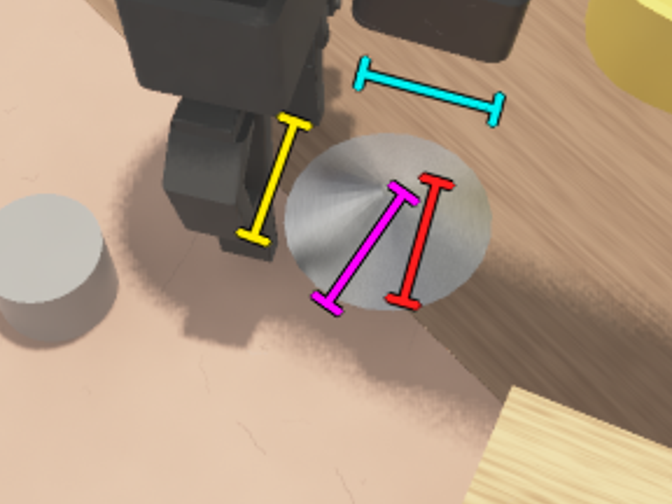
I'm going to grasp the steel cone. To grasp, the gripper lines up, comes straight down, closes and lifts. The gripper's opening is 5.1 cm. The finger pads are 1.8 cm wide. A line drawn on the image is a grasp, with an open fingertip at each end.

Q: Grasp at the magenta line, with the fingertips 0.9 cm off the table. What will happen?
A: A finger hits the steel cone on the way in.
